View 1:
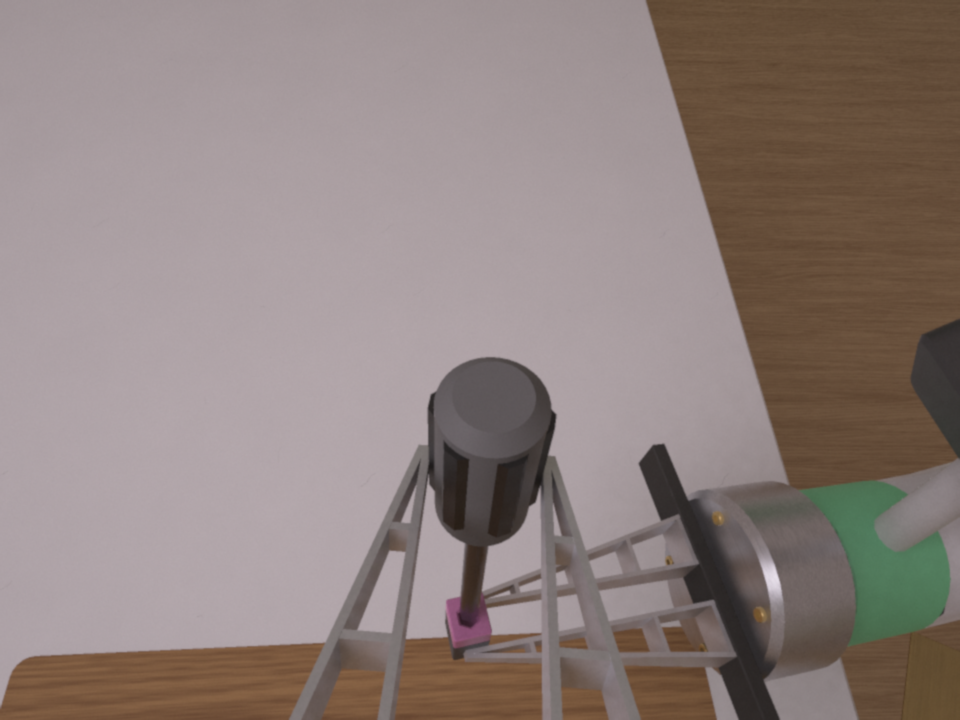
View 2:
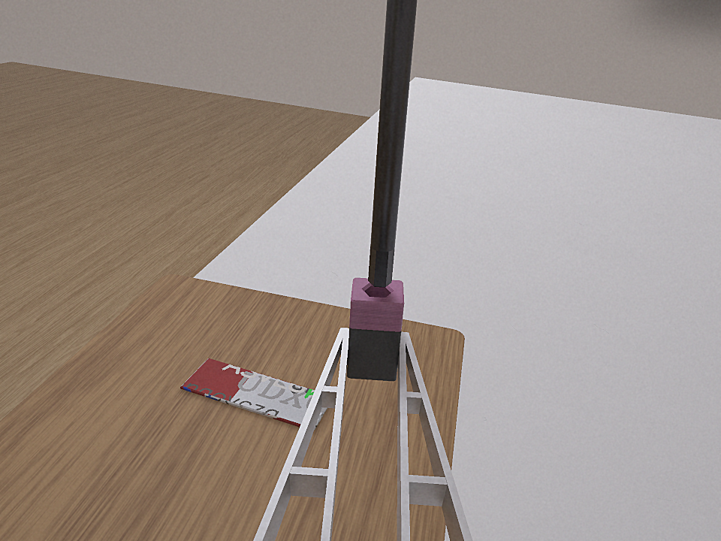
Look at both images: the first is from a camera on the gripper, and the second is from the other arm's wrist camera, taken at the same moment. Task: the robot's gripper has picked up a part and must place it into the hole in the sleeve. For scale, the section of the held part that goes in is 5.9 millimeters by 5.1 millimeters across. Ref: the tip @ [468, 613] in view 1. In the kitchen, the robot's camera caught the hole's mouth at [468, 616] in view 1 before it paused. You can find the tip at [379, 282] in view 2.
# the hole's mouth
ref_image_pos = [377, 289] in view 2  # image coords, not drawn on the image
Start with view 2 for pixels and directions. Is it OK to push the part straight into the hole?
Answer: Yes. It's lined up and straight, so push it straight in.
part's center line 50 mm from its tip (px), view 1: [475, 554]
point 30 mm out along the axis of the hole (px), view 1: [472, 584]
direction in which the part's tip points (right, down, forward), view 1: [-0.05, 0.57, 0.82]
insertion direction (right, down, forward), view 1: [-0.05, 0.57, 0.82]
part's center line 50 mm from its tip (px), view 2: [396, 70]
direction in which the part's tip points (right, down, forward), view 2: [-0.05, 0.88, 0.47]
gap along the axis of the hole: 2.0 mm
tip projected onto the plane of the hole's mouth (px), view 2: [379, 289]
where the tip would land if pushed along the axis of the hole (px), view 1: [468, 615]
